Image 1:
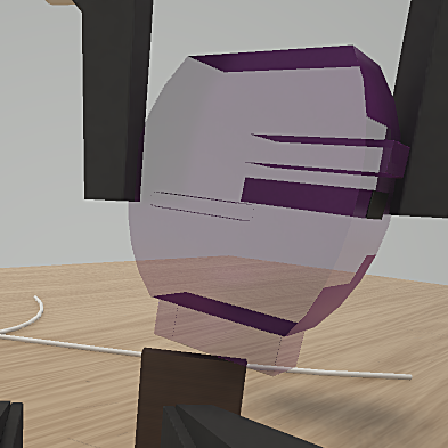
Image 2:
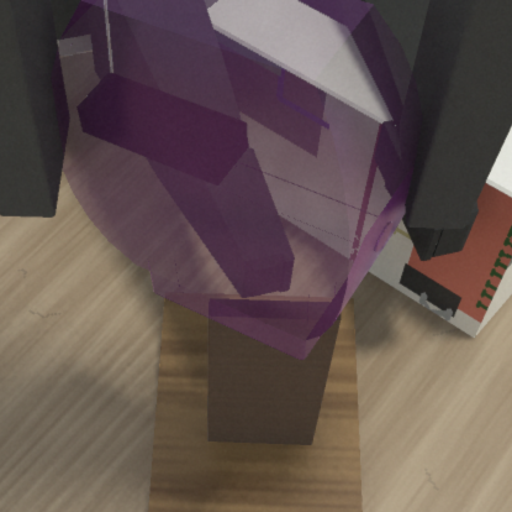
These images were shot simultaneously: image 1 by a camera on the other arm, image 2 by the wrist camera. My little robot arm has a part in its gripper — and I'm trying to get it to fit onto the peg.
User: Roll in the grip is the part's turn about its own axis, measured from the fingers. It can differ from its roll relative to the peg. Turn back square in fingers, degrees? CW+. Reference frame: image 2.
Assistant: -30°
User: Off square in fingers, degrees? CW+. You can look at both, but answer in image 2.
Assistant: +30°
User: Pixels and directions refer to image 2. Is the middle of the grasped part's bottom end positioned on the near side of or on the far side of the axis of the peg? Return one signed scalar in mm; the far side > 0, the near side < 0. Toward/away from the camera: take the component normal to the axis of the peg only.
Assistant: -0.7
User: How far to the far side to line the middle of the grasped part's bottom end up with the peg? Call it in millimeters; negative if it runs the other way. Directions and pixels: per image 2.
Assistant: 0.7
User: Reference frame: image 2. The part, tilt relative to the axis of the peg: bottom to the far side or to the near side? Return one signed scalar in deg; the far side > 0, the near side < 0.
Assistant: -1
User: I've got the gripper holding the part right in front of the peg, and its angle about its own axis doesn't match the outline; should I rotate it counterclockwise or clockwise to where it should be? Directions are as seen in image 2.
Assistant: Rotate it 29° counterclockwise.
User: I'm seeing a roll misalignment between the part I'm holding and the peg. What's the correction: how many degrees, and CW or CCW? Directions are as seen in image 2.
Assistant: 29° CCW
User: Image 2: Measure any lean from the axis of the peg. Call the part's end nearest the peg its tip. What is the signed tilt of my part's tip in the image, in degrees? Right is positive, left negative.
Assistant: 4°
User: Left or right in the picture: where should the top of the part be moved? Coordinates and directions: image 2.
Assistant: Right
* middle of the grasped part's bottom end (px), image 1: (221, 350)
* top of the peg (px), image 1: (193, 355)
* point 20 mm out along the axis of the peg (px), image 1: (202, 266)
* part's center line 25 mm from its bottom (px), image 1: (243, 237)
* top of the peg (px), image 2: (274, 309)
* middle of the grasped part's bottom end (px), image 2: (241, 303)
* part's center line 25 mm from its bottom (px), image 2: (235, 202)
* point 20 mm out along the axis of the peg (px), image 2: (283, 233)
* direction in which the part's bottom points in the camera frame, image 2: [0.09, 0.48, 0.87]
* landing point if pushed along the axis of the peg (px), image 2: (241, 310)
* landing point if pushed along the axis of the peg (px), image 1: (220, 357)
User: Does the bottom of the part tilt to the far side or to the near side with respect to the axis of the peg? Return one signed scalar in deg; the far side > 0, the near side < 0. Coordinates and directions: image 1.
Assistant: 1
